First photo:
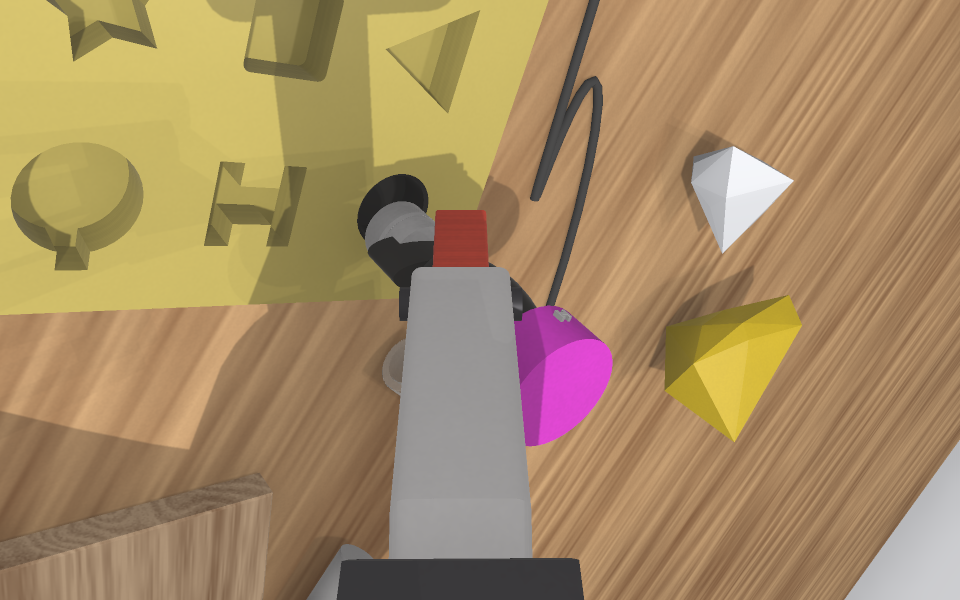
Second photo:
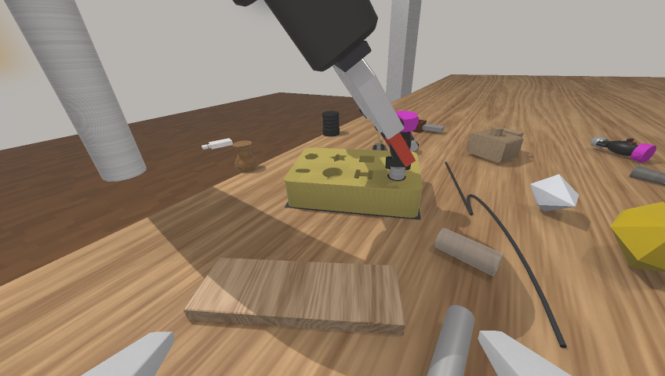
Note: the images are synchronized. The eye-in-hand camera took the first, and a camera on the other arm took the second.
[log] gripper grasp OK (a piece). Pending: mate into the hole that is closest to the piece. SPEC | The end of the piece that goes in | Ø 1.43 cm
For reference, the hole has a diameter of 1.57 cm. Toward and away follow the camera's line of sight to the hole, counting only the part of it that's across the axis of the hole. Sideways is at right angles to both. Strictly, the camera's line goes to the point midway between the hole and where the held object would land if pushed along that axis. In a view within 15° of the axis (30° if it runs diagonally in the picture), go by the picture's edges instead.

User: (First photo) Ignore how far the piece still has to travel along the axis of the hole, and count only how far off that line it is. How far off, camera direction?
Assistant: 2 mm too far from the camera.

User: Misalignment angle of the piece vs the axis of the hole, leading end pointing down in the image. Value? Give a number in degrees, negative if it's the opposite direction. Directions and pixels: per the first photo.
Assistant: -0.5

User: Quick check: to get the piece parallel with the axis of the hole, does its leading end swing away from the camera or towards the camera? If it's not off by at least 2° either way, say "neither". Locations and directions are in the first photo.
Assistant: neither
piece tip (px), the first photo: (393,230)
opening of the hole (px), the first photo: (393,211)
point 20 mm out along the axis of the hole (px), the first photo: (444,257)
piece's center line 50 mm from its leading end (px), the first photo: (535,368)
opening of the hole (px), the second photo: (396,176)
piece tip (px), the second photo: (396,176)
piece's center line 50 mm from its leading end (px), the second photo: (402,123)
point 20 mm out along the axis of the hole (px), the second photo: (398,157)
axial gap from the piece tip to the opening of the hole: 2 mm
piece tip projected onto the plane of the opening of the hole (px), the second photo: (396,178)
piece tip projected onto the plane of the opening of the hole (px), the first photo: (389,225)
